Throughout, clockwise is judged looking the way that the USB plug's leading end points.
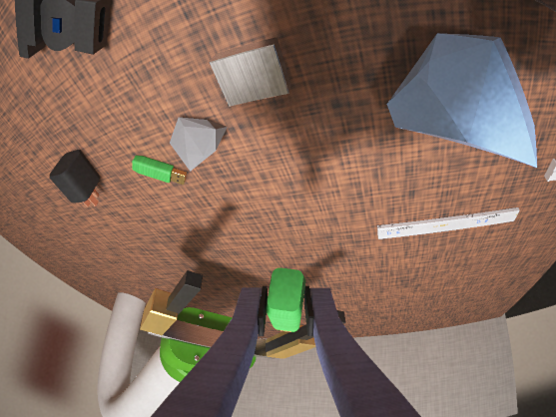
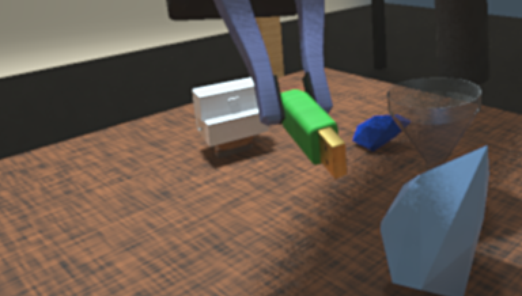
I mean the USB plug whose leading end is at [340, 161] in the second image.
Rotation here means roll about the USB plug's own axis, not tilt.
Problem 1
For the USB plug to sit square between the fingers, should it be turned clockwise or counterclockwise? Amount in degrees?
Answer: Counterclockwise, 8°
